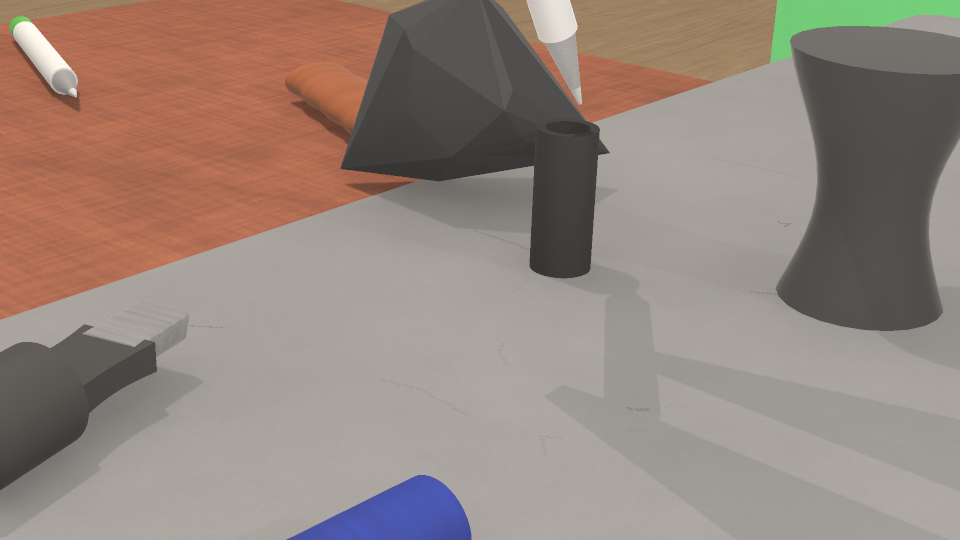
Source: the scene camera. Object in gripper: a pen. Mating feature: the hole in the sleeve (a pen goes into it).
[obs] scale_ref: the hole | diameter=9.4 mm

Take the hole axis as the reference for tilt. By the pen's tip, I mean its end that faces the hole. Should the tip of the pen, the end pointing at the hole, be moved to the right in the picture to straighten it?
No
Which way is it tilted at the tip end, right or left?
right
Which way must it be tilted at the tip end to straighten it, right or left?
left
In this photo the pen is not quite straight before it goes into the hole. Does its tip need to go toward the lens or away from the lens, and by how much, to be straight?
Toward the lens, 19°
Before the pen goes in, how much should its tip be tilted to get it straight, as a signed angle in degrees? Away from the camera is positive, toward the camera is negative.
-19°
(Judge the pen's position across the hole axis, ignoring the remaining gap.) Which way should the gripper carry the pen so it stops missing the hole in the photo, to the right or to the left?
It should carry it to the left.
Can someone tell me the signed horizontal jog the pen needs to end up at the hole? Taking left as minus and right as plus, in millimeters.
-2 mm
